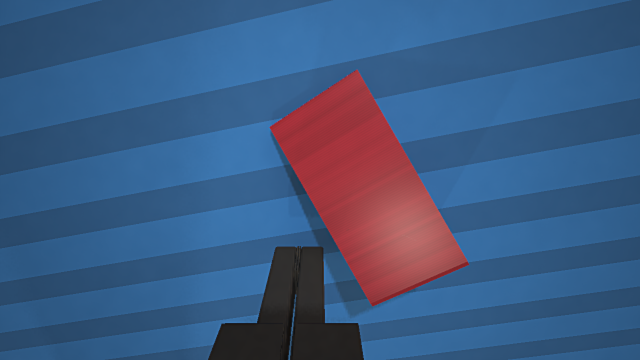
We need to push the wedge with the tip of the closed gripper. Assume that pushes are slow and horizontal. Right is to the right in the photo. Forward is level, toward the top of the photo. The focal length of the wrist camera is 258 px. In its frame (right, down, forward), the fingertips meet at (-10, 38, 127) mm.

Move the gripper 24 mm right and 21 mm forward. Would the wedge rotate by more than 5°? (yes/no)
no
